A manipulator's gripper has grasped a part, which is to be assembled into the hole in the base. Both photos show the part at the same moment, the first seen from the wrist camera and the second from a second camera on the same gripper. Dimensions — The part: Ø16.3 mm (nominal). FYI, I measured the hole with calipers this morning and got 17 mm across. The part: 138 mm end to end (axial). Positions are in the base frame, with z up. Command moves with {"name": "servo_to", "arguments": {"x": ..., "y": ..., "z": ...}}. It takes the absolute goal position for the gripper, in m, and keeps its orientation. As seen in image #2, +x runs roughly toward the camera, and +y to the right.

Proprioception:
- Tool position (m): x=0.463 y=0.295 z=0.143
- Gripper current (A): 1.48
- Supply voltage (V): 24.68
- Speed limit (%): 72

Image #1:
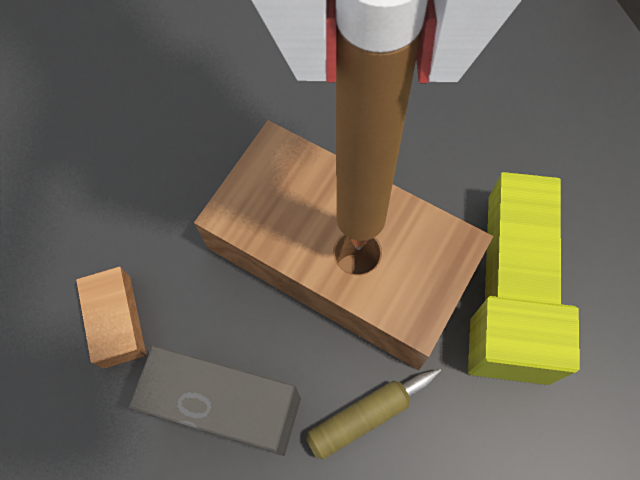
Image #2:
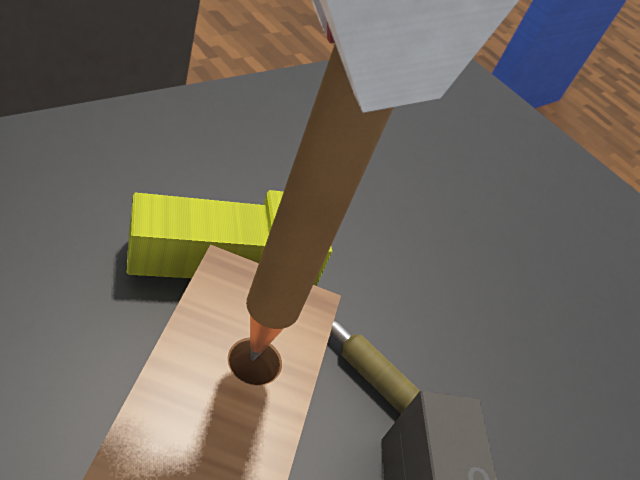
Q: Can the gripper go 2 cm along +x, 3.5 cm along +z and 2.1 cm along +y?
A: {"name": "servo_to", "arguments": {"x": 0.483, "y": 0.316, "z": 0.178}}
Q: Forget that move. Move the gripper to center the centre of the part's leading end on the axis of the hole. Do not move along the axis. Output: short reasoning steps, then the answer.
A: Now at x=0.463 y=0.295 z=0.143
Move by x=0.000 y=0.001 z=0.000
x: 0.463 + 0.000 = 0.463
y: 0.295 + 0.001 = 0.296
z: 0.143 + 0.000 = 0.143
So: {"name": "servo_to", "arguments": {"x": 0.463, "y": 0.296, "z": 0.143}}
